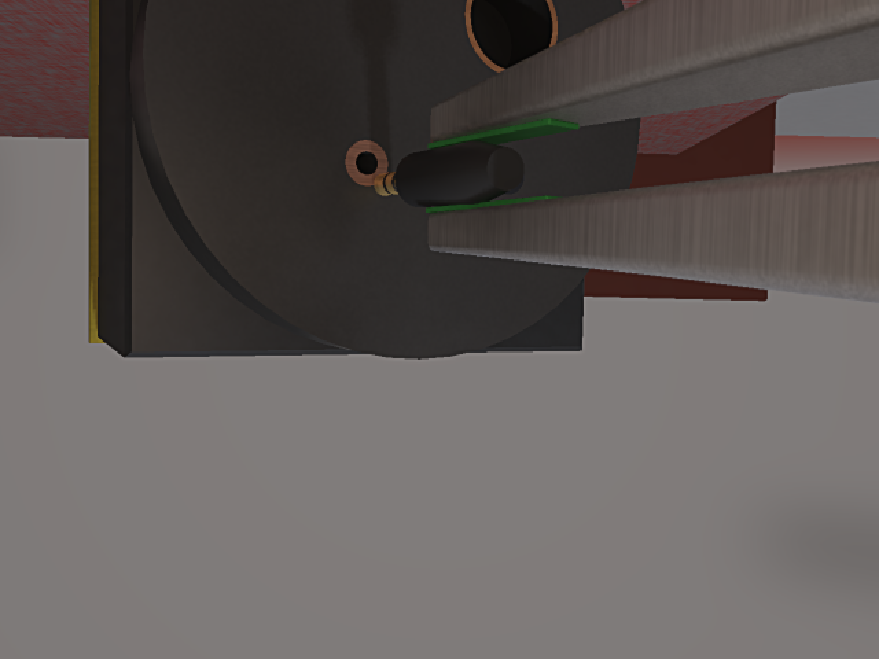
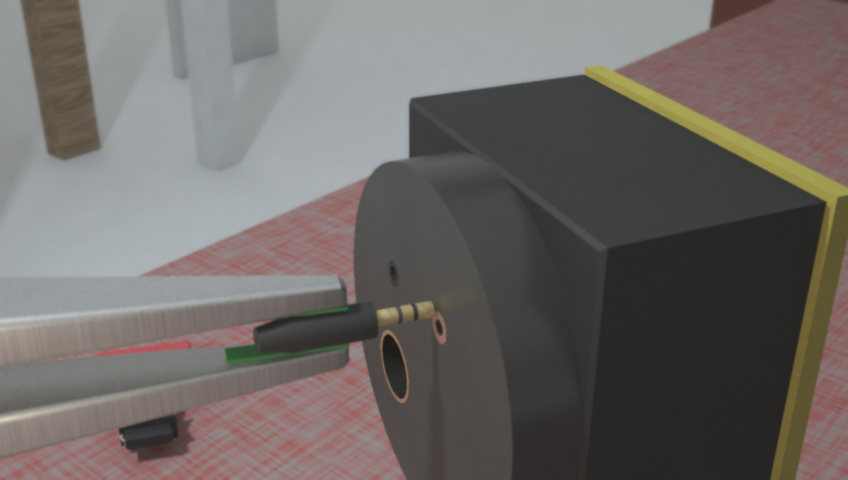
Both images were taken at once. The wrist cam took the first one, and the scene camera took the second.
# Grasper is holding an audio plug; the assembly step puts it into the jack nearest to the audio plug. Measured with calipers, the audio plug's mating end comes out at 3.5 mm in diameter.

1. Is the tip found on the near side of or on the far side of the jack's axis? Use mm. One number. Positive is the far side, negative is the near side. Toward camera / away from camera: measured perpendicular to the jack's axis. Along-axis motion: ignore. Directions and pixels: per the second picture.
0.5
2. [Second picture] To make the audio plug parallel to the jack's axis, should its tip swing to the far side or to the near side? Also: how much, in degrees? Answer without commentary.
1° to the near side
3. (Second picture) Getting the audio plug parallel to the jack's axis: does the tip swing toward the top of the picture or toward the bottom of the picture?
Up
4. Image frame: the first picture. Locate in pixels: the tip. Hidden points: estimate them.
[382, 184]
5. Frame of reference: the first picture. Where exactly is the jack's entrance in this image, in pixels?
[366, 163]
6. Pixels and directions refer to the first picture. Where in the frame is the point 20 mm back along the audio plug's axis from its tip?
[438, 177]
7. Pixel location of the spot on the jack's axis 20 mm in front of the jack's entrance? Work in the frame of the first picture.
[419, 146]
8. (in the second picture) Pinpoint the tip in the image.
[433, 308]
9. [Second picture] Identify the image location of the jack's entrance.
[439, 327]
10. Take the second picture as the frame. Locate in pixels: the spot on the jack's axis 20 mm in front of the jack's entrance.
[350, 347]
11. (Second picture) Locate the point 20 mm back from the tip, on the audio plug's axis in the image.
[344, 324]
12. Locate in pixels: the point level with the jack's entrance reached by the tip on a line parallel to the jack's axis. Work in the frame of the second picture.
[434, 308]
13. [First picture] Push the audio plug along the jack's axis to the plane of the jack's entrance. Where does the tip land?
[382, 184]
